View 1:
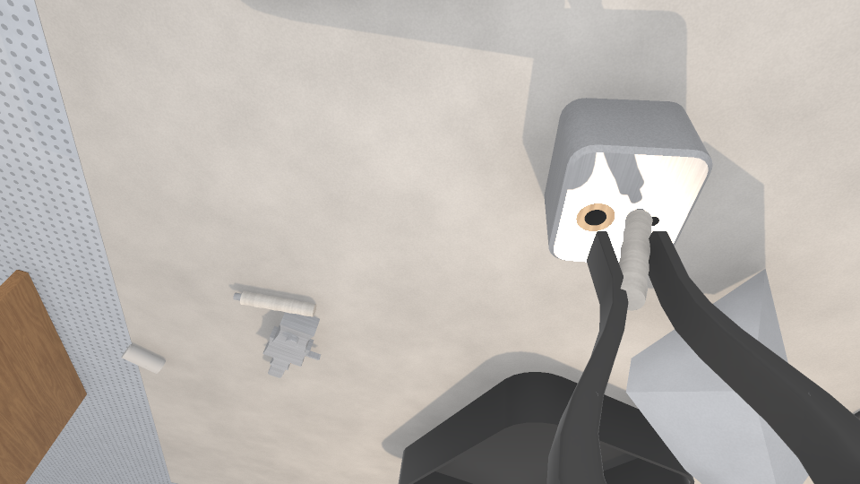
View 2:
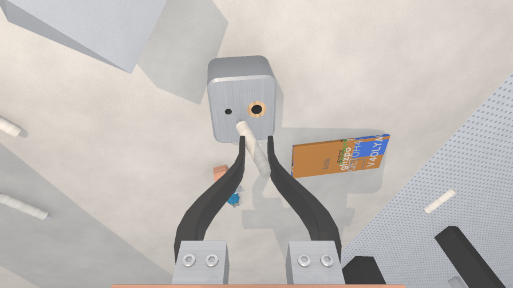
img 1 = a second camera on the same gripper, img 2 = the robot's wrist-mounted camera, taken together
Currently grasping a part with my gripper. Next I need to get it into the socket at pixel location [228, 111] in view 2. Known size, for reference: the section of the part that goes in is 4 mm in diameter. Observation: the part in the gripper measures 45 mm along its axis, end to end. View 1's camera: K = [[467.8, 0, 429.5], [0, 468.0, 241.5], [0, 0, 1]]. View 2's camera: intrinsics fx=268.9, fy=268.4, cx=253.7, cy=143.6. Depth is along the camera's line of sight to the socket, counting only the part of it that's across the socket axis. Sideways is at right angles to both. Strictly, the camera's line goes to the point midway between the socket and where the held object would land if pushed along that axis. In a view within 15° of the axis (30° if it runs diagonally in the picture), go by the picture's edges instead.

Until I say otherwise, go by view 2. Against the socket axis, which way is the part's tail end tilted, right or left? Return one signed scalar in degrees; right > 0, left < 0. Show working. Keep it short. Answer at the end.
Tip at [238, 120]
30 mm back along its center line: [257, 154]
If it were straight, that would be at [242, 151]
The difference has a component of 14.6 px right
At about 1.75 px/mm, that's 14.6 / 1.75 = 8.3 mm
Its tail end leans asin(8.3 / 30) = 16° that way, so its tip points left
Answer: 16

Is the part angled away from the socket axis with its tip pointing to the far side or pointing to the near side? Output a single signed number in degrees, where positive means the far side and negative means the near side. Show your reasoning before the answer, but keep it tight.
Tip at [238, 120]
30 mm back along its center line: [257, 154]
If it were straight, that would be at [242, 151]
The difference has a component of 6.7 px to the far side
At about 1.29 px/mm, that's 6.7 / 1.29 = 5.2 mm
Its tail end leans asin(5.2 / 30) = 10° that way, so its tip points to the near side
Answer: -10

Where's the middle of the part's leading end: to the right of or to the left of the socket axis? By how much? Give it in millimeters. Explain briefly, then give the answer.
Tip at [238, 120], socket at [228, 111]
Gap along the axis ≈ 3.1 mm
Pushed straight in, it lands at [238, 118]
Its miss has a component of 9.3 px right
Scale that way ≈ 1.55 px/mm
Offset = 9.3 / 1.55 = 6.0 mm
Answer: Right, 6.0 mm

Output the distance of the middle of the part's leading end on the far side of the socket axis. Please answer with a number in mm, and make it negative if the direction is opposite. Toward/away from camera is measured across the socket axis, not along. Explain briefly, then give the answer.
View 2: tip at [238, 120], socket at [228, 111]
View 1: tip at [639, 213], socket at [651, 221]
Let g be the gap along the axis, d the offset away from view 2's camera, and s the offset to the right in view 2
s ≈ 6.0 mm
In view 2 it looks 6.4 mm out along the axis: 0.55 g + 0.84 d - 0.03 s = 6.4
In view 1 it looks -3.5 mm out along the axis: 0.69 g - 0.64 d - 0.33 s = -3.5
Solving: g = 3.1 mm, d = 5.8 mm
Answer: 5.8
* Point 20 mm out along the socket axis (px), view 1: [666, 265]
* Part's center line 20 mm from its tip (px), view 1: [635, 246]
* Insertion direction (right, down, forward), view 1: [0.12, -0.69, 0.71]
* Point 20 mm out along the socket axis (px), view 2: [229, 130]
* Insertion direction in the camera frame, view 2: [-0.12, -0.64, 0.76]
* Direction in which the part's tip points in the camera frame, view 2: [-0.40, -0.71, 0.58]
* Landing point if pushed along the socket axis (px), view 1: [637, 207]

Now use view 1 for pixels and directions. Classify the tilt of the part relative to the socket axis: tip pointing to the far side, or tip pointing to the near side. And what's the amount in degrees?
Far side, 17°

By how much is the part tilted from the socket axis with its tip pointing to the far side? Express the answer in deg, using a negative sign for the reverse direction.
17
